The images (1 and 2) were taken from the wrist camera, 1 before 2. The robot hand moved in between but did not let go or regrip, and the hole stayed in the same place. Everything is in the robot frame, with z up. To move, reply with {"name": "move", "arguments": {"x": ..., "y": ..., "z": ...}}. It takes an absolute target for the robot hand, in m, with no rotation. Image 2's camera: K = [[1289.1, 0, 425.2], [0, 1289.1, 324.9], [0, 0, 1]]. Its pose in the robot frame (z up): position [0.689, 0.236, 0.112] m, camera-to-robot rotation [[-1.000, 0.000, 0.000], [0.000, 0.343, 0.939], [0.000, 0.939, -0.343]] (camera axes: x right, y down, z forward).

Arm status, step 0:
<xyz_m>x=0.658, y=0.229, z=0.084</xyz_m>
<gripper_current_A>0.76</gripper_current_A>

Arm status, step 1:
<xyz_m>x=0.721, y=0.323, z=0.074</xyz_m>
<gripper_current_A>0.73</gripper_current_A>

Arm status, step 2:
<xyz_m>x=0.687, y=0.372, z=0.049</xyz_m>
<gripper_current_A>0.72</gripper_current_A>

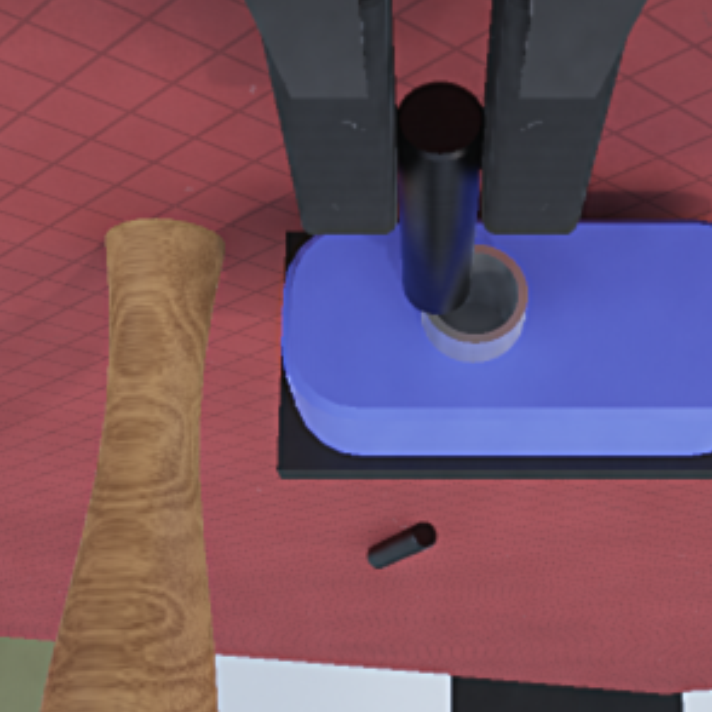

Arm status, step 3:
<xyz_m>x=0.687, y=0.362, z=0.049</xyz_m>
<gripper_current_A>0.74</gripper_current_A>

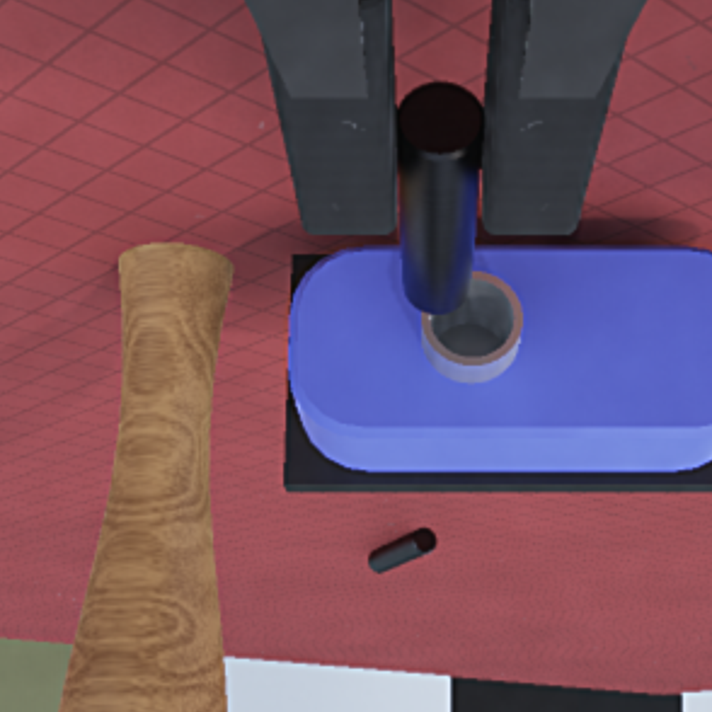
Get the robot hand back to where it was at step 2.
{"name": "move", "arguments": {"x": 0.687, "y": 0.372, "z": 0.049}}
